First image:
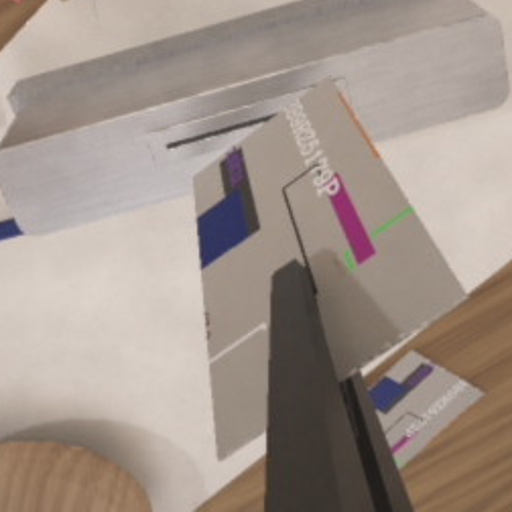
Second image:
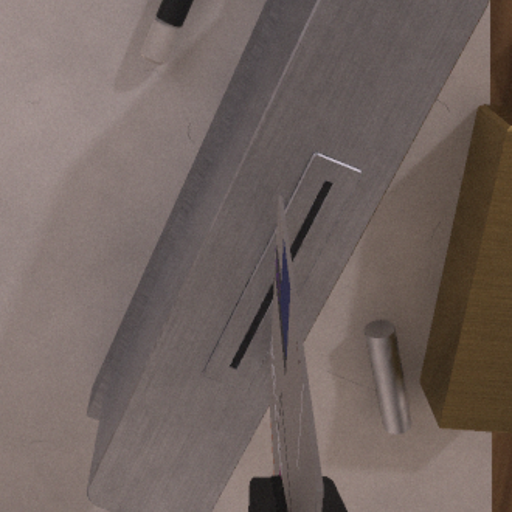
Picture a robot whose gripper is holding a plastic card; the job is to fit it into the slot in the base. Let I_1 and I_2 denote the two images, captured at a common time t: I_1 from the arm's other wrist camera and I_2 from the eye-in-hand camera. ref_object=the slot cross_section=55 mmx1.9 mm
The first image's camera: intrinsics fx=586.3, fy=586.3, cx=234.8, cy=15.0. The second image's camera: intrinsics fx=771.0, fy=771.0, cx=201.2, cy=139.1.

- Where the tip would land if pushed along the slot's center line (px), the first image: (259, 121)
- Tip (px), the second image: (275, 297)
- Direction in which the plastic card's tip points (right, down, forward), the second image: [0.04, -0.35, 0.94]
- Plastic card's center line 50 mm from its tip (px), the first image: (295, 238)
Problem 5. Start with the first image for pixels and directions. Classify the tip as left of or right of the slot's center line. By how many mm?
Right, 3 mm
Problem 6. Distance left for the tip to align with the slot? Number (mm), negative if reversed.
3
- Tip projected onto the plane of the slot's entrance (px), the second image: (273, 289)
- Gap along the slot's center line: 4 mm
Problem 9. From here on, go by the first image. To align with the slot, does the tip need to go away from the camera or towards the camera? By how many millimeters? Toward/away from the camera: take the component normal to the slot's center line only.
0 mm
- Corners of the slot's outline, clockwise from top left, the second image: (324, 182), (332, 185), (237, 368), (230, 365)
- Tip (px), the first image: (260, 127)
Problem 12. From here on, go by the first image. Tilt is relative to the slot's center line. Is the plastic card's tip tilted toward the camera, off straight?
Yes.
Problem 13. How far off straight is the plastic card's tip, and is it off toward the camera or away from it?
2°, toward the camera
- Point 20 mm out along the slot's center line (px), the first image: (256, 158)
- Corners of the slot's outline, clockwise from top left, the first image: (167, 144), (331, 98), (332, 103), (168, 149)
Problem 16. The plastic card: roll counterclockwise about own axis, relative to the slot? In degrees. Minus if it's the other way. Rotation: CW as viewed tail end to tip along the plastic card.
22
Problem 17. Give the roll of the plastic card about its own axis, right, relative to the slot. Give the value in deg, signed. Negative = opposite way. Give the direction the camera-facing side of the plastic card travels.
-22
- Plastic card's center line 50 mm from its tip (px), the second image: (289, 450)
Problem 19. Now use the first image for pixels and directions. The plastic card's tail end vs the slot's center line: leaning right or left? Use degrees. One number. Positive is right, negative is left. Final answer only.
2
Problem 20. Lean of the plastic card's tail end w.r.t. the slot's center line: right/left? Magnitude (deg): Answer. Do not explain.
Right, 2°
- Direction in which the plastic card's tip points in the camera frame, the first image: [-0.12, -0.34, 0.93]
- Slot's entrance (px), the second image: (279, 279)
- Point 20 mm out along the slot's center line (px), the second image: (288, 325)
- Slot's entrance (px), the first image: (249, 124)
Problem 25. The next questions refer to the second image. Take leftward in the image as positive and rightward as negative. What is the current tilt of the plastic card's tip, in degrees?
-3°
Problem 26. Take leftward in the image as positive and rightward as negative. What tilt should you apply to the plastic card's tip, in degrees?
3°
